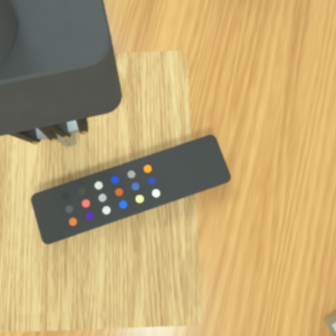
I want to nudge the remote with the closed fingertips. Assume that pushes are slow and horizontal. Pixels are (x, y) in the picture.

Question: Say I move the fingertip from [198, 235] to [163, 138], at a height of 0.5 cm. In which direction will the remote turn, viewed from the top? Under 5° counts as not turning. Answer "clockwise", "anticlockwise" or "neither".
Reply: anticlockwise
